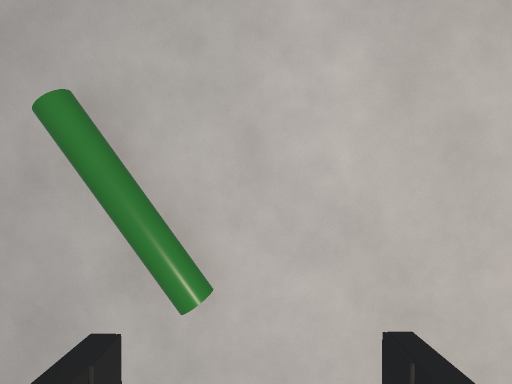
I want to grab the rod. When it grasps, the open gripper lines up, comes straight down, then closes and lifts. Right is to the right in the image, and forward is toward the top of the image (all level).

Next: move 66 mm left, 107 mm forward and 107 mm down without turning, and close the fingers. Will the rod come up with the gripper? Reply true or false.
false

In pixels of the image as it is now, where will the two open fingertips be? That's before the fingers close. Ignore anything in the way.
(82, 111) and (218, 111)
